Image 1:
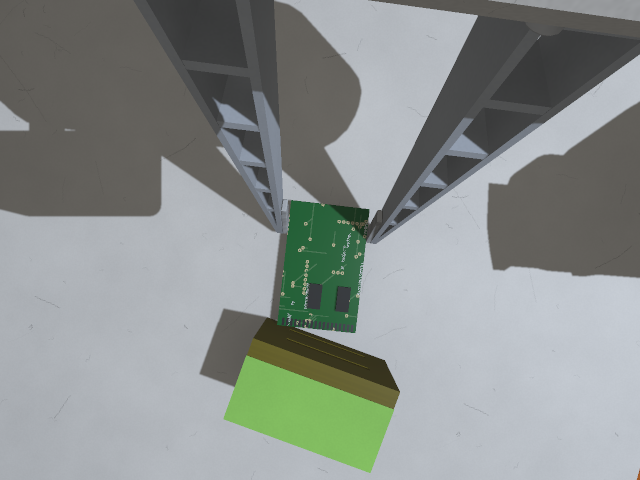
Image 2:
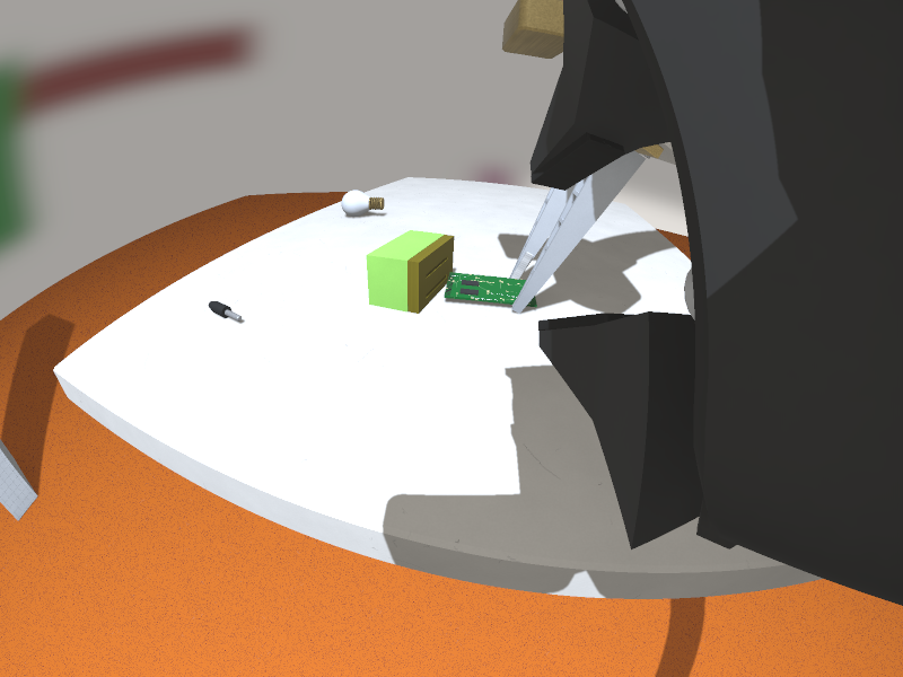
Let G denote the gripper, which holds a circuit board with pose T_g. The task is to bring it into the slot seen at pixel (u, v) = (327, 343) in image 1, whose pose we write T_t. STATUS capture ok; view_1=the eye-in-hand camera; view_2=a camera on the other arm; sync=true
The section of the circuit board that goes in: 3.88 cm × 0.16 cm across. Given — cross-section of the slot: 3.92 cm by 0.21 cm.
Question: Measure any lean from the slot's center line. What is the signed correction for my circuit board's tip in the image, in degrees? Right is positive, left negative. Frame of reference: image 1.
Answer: -14°
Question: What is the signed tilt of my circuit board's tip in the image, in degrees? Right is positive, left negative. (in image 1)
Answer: 14°
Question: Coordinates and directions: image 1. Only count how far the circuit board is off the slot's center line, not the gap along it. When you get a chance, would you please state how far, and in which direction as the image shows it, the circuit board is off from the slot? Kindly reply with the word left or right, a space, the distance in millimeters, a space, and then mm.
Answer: left 7.7 mm
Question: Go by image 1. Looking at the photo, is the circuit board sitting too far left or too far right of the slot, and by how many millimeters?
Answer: Too far left, 7.7 mm
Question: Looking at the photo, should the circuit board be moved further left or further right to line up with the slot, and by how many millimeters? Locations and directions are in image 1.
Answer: Further right, 7.7 mm
